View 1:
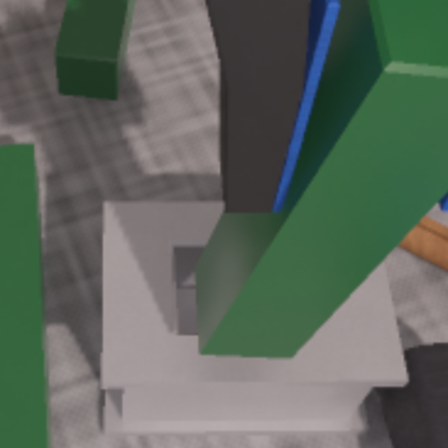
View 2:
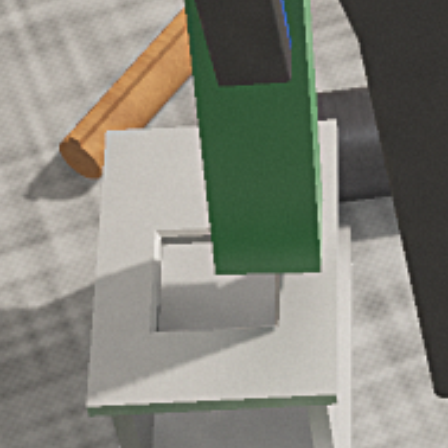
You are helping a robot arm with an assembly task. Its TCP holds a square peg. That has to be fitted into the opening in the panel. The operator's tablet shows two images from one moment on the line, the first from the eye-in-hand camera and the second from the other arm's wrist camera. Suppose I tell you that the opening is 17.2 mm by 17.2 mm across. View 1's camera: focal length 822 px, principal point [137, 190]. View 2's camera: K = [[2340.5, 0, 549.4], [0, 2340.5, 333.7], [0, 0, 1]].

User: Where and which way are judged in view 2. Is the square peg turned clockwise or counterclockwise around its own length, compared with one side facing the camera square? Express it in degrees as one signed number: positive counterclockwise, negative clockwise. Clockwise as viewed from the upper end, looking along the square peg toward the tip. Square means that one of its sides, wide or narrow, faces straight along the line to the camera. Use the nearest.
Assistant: -5
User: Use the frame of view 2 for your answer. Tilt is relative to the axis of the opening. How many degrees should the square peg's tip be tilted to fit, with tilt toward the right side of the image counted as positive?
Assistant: 4°
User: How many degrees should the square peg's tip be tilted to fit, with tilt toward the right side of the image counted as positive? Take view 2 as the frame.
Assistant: 4°
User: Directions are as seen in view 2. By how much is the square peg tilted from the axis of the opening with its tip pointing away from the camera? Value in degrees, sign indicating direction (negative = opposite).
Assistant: -8
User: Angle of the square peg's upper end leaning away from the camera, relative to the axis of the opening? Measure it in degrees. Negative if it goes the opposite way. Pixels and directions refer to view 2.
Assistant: 8
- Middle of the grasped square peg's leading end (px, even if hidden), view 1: [240, 314]
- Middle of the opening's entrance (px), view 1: [224, 286]
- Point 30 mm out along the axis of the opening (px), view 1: [246, 191]
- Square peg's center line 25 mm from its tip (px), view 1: [289, 243]
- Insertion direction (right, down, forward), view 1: [-0.02, 0.55, 0.83]
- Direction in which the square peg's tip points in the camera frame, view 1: [-0.16, 0.51, 0.84]
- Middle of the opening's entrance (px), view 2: [216, 278]
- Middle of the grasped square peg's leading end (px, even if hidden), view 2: [270, 239]
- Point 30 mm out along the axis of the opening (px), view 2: [188, 147]
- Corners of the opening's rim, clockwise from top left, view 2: [159, 234], [275, 228], [273, 322], [154, 328]
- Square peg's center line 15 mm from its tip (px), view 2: [263, 163]
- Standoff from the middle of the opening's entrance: 7 mm
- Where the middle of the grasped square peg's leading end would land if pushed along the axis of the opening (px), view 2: [275, 268]
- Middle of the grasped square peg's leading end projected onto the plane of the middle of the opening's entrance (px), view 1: [235, 331]
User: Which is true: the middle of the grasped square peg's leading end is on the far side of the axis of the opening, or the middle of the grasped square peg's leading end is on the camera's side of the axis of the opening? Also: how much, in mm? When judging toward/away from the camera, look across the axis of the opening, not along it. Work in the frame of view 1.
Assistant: 8 mm to the camera's side
